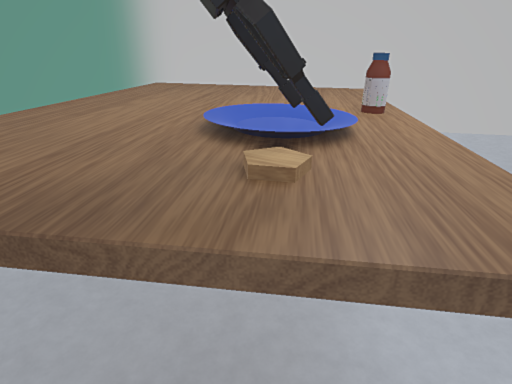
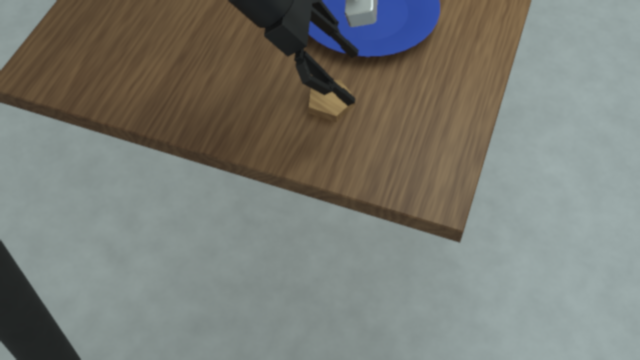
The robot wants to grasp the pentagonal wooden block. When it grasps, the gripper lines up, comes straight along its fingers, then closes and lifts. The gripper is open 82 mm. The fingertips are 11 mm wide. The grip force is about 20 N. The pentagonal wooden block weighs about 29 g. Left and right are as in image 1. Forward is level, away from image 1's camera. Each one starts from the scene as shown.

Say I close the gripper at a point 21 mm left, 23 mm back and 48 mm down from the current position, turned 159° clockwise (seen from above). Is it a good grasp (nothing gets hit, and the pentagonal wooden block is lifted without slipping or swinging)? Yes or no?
No

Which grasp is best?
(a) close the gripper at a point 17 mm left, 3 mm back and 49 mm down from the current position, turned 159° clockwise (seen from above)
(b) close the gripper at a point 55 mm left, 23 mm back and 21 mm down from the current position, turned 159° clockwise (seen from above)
(a)

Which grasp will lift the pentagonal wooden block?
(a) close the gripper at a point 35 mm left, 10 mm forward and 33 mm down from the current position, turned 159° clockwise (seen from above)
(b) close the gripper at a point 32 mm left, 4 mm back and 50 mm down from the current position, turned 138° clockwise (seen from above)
(b)
